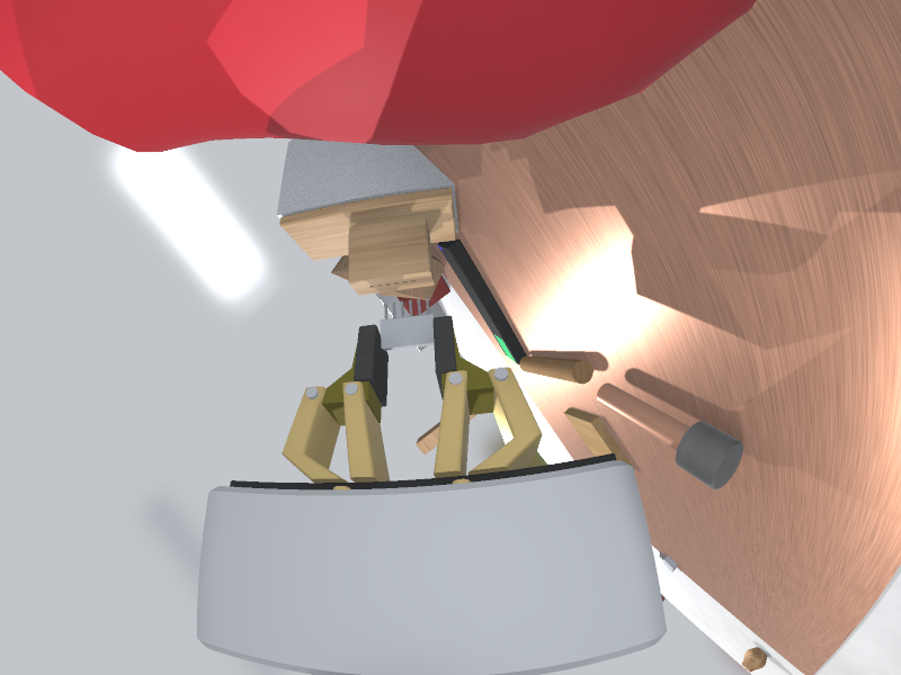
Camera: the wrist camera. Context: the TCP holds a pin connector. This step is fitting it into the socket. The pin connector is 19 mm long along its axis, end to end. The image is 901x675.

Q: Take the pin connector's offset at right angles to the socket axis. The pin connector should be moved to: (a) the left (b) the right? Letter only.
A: a
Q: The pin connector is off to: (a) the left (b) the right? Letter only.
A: b
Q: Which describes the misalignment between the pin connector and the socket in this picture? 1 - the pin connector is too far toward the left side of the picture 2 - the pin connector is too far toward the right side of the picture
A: 2
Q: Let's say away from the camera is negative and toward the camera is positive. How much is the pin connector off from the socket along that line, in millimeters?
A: -3.0 mm
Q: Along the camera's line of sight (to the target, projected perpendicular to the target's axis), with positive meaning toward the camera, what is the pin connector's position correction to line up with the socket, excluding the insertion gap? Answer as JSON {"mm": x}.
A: {"mm": 3.0}
